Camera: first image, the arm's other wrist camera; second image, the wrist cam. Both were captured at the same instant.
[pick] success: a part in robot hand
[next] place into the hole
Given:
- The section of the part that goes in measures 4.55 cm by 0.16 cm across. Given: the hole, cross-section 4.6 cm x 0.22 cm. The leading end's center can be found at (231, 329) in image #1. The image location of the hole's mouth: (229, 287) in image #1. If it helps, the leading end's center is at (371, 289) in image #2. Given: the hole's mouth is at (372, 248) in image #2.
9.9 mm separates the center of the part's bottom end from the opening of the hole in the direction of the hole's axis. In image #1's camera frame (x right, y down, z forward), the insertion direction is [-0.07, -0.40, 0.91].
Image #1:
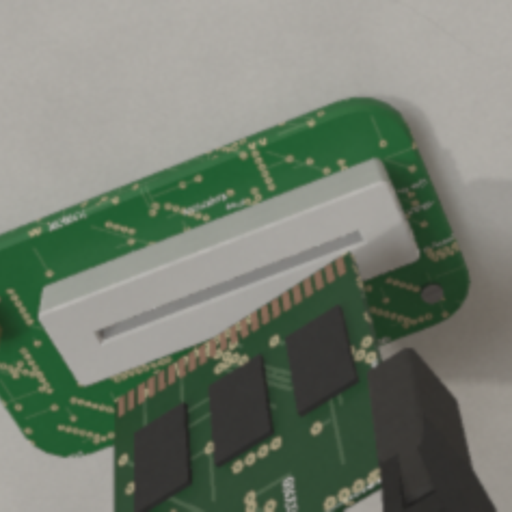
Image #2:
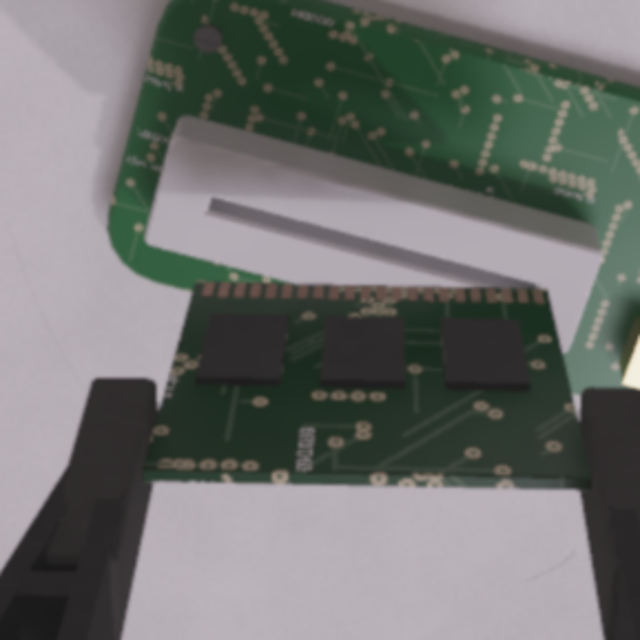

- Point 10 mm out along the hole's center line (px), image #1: (232, 329)
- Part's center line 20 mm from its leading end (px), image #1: (243, 433)
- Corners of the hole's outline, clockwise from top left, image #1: (97, 332), (359, 232), (364, 242), (102, 342)
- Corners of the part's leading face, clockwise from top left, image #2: (197, 280), (544, 287), (544, 299), (197, 292)
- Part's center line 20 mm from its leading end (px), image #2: (369, 375)
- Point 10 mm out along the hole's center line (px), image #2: (370, 290)
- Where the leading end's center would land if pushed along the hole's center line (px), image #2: (373, 248)
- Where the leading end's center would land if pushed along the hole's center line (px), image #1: (228, 288)

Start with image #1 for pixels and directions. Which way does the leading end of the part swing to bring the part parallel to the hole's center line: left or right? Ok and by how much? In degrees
2° right

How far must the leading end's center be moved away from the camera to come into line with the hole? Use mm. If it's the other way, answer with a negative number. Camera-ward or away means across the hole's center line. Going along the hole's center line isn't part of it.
-0.1

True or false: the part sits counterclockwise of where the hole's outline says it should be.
True.

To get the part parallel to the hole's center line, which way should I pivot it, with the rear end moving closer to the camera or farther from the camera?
Closer

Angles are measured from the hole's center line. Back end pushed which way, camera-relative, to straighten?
Toward the camera.
